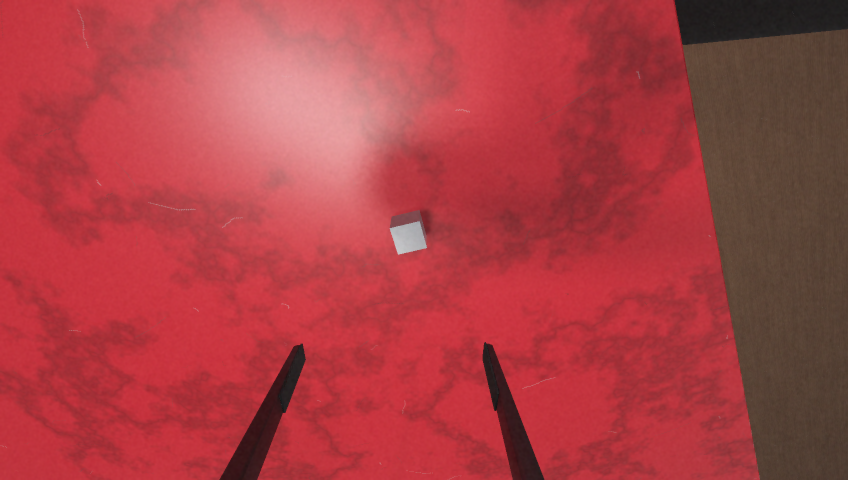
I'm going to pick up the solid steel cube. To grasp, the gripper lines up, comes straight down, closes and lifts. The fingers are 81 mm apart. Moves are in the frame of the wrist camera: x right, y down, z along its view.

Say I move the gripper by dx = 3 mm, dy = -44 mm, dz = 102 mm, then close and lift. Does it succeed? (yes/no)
no

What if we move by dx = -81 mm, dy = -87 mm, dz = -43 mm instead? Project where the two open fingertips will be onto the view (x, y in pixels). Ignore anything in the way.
(9, 127) and (260, 129)

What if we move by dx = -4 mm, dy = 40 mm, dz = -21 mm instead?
(275, 471) and (481, 468)

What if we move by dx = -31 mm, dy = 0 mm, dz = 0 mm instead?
(236, 351) and (416, 350)

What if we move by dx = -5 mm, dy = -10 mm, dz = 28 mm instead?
(313, 316) and (465, 315)

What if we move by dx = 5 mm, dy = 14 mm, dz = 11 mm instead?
(323, 371) and (489, 370)

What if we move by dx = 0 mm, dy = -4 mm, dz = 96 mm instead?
(350, 303) and (460, 302)

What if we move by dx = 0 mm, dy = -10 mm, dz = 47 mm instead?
(332, 308) and (469, 308)

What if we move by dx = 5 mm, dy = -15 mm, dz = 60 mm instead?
(345, 296) and (474, 295)
